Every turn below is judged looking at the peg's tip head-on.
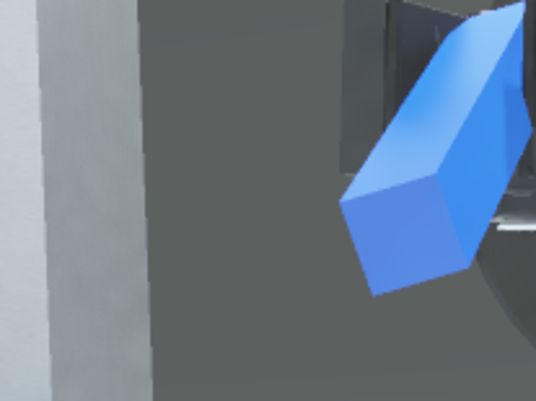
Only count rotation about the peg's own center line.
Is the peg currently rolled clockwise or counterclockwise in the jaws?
counterclockwise
